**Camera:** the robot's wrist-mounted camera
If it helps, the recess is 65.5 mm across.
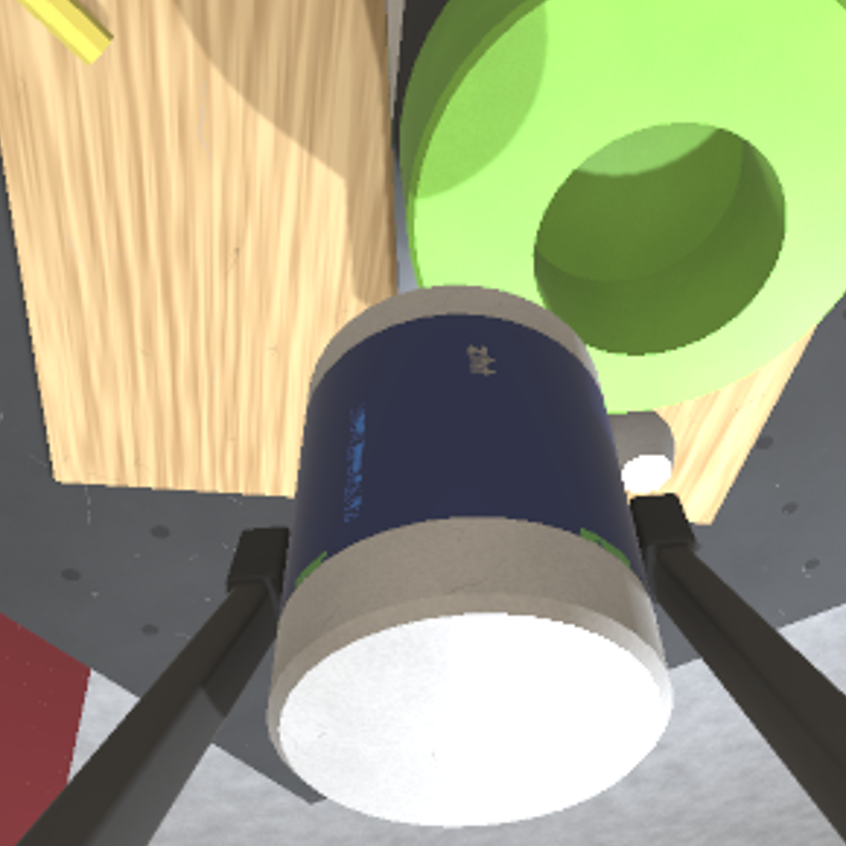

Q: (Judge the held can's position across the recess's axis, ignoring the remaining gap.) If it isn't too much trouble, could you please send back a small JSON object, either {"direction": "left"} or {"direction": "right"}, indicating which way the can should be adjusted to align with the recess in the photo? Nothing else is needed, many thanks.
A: {"direction": "right"}
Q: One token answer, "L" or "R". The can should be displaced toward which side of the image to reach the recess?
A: R
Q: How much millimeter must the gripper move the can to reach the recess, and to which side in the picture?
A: 55.6 mm to the right
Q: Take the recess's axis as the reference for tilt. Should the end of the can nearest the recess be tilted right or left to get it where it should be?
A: left
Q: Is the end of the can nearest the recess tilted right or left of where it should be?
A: right
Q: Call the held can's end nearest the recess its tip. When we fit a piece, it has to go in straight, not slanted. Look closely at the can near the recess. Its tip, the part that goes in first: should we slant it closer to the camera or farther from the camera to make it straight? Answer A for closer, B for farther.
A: A
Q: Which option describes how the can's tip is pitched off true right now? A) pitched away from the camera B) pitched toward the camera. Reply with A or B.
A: A
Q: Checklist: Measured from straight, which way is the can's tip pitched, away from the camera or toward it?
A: The tip is pitched 2.6° away from the camera.
